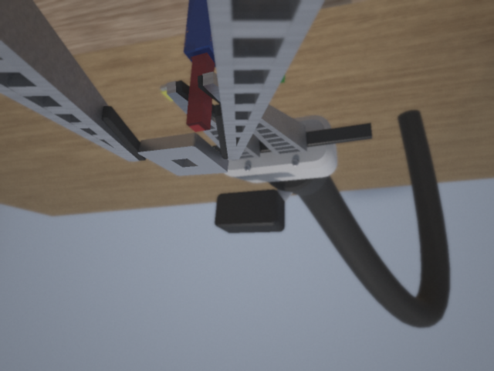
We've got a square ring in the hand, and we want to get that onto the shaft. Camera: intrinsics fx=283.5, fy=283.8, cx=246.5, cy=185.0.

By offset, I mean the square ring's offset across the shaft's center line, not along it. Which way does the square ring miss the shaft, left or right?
left
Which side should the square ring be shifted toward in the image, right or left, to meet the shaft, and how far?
Right, 3.4 mm
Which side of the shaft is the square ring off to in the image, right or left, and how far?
Left, 3.4 mm
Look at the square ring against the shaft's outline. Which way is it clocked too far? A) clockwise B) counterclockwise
B
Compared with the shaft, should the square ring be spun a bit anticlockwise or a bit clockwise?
clockwise
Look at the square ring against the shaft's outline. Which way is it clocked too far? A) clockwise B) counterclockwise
B
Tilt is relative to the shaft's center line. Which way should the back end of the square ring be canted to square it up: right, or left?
It should be canted right.
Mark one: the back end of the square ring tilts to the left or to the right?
left
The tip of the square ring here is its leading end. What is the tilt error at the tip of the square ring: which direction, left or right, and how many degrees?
Right, 4°
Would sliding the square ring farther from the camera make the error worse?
Yes
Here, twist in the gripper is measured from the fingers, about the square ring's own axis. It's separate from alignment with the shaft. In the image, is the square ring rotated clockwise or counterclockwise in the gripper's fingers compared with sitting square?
counterclockwise
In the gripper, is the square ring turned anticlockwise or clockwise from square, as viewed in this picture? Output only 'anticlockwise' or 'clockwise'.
anticlockwise
